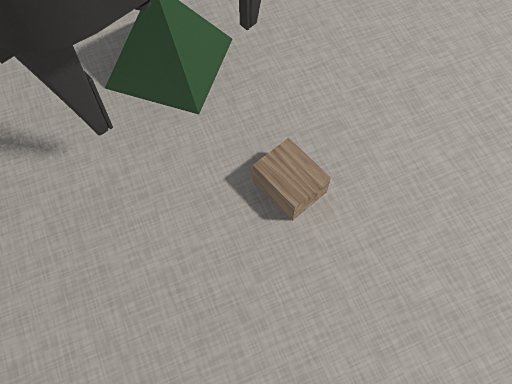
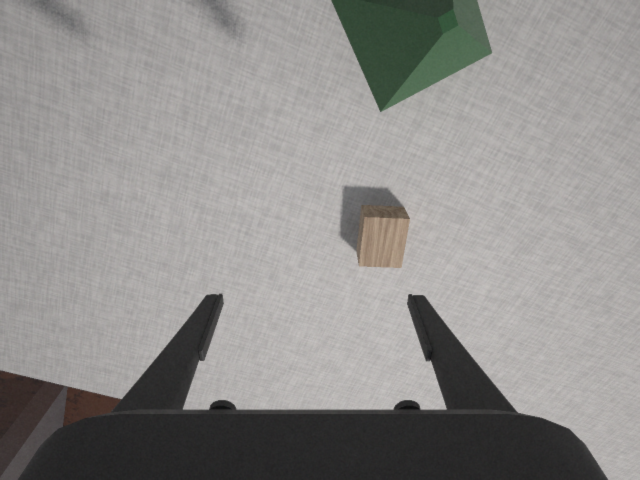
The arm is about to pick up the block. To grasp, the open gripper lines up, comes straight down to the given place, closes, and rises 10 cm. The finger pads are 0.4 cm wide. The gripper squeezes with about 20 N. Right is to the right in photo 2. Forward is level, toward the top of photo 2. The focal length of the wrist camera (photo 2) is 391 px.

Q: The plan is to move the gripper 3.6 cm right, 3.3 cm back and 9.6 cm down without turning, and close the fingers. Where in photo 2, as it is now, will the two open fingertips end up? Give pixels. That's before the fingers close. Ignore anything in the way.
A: (326, 245) and (429, 245)

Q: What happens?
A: It's held firmly, and lifts cleanly.

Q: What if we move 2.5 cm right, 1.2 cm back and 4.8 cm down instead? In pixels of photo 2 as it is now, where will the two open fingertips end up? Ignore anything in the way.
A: (304, 255) and (437, 256)

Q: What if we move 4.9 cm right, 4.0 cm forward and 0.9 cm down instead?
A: (377, 173) and (576, 175)

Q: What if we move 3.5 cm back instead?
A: (234, 375) and (397, 375)

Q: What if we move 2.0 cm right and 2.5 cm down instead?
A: (289, 259) and (446, 260)

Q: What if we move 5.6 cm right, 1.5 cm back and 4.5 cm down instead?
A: (372, 265) and (506, 266)

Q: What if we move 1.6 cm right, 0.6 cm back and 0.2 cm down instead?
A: (272, 308) and (449, 309)

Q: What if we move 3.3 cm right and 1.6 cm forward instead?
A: (322, 256) and (516, 257)
